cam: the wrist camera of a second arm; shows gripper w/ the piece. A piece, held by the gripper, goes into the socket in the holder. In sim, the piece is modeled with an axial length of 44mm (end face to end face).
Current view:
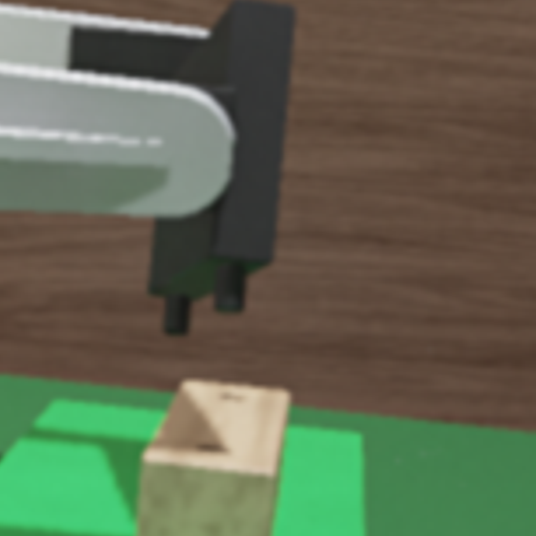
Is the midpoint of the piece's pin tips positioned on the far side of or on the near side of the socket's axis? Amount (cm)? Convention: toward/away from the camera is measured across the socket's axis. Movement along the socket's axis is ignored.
Unclear from this view: probably between 1.7 cm to the near side and 0.6 cm to the near side. I'd look again from closer, or from another side.
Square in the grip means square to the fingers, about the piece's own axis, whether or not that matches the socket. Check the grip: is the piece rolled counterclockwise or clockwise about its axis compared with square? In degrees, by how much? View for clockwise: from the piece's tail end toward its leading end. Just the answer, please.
counterclockwise, 12.3°
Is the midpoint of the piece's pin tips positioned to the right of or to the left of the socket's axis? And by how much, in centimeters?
left, 0.5 cm
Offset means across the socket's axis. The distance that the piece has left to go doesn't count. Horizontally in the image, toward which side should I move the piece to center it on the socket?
The right.
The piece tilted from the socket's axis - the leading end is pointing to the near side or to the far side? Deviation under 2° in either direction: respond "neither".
near side
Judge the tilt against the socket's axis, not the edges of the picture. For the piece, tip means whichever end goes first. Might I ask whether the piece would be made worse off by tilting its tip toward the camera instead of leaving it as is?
Yes
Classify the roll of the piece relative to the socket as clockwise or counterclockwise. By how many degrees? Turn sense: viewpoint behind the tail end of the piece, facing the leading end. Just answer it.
counterclockwise, 16.0°
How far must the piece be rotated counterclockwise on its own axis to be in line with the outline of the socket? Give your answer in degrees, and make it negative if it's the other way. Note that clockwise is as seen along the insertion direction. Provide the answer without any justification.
-16.0
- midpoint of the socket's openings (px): [223, 420]
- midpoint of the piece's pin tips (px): [199, 324]
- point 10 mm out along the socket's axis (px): [229, 360]
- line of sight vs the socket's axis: 77.1°
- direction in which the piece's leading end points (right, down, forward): [-0.10, 0.99, -0.12]
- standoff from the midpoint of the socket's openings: 1.7 cm
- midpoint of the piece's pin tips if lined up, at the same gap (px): [233, 316]
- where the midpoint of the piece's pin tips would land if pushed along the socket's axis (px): [190, 433]
